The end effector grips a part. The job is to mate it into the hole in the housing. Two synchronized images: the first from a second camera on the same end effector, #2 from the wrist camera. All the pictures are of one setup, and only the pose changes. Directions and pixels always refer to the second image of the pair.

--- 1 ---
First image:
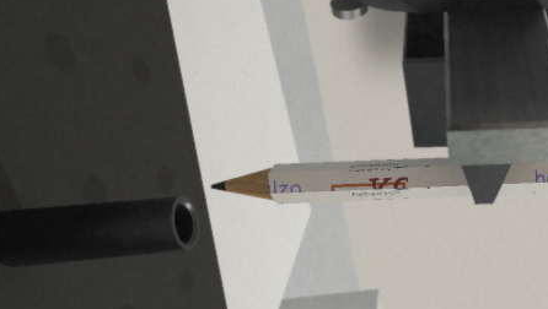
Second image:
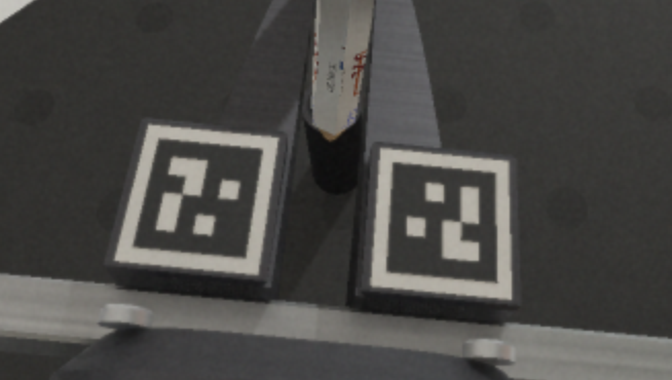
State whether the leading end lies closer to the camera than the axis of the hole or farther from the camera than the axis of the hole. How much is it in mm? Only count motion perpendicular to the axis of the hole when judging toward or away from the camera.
closer, 14.5 mm
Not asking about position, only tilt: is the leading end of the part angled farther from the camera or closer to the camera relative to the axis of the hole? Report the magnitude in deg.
farther, 2°

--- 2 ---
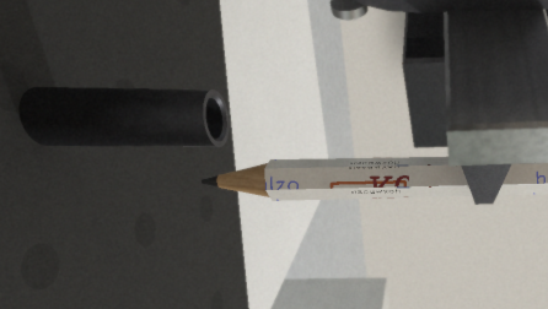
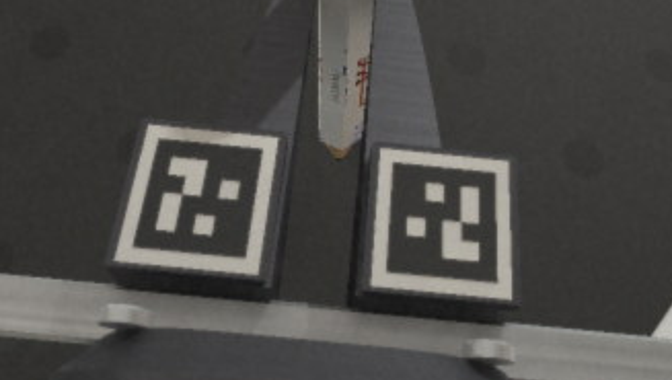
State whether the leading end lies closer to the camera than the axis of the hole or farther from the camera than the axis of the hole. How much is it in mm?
closer, 3.3 mm
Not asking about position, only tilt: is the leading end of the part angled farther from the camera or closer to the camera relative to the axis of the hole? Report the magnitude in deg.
closer, 1°

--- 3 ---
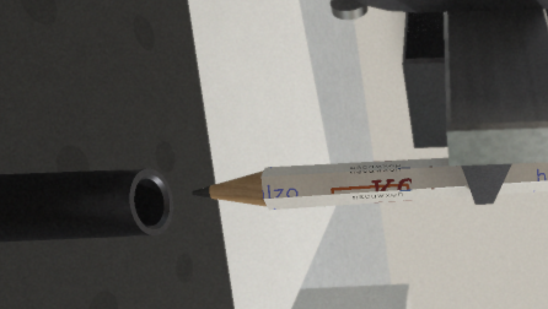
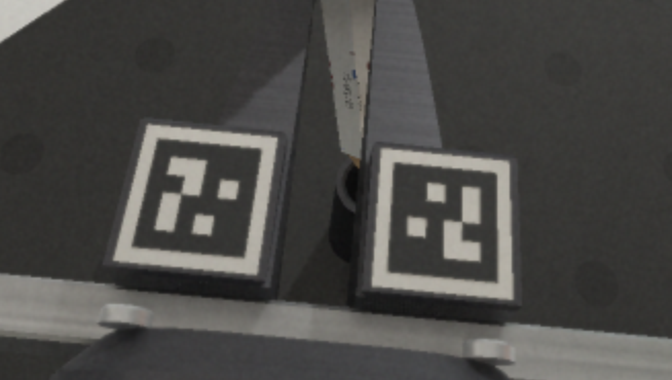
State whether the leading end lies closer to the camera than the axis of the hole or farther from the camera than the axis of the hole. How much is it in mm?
closer, 0.9 mm
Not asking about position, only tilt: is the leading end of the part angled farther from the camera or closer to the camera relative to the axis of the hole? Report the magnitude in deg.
closer, 5°

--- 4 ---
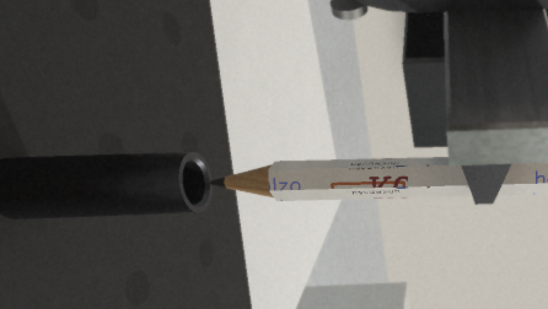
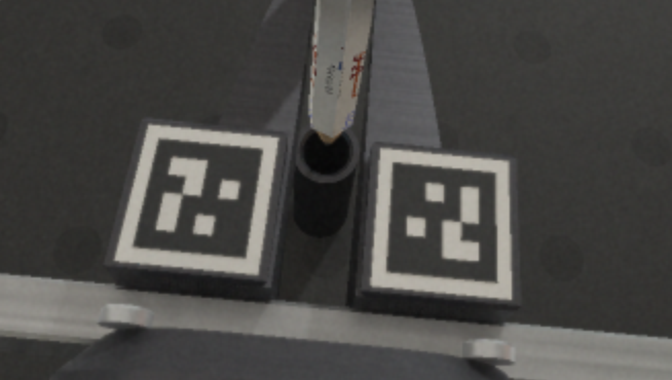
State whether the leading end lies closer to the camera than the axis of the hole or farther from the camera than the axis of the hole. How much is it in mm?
farther, 0.3 mm
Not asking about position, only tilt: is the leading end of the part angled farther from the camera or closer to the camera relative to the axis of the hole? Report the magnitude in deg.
0°

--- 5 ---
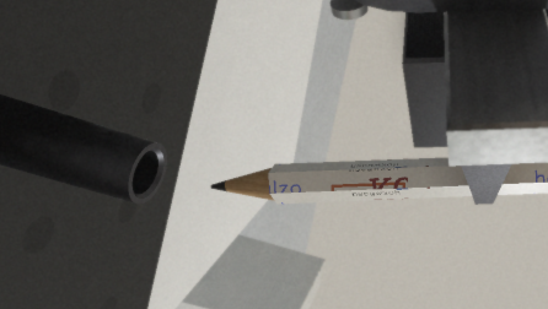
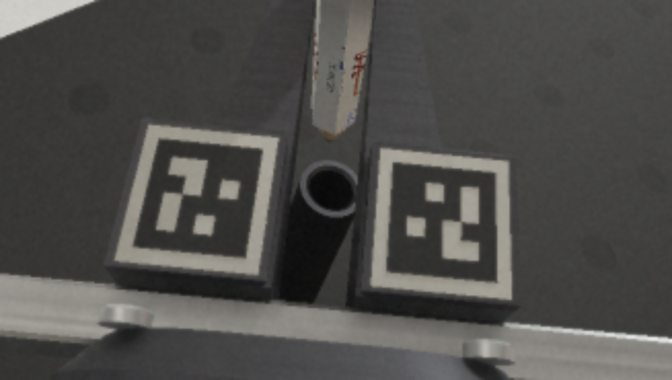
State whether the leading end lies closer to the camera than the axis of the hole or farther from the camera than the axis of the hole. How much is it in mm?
farther, 2.1 mm
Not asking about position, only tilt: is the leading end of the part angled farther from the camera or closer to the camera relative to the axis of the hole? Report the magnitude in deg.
farther, 21°
